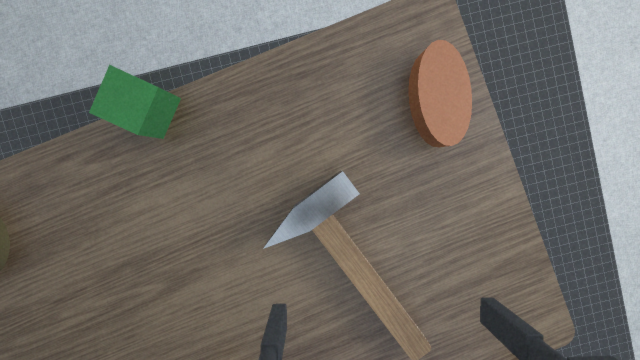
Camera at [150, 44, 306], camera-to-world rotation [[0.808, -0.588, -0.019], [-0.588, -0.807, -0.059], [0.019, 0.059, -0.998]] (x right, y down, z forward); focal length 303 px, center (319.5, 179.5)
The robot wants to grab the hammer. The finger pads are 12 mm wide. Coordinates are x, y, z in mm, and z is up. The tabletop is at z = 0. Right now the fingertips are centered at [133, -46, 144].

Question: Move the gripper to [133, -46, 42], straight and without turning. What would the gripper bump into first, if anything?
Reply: Nothing

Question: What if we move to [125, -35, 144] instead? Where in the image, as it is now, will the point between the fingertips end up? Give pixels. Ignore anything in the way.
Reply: [361, 306]

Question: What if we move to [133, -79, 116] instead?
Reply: [403, 330]

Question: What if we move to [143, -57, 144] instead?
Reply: [411, 317]

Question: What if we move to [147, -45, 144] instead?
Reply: [404, 297]
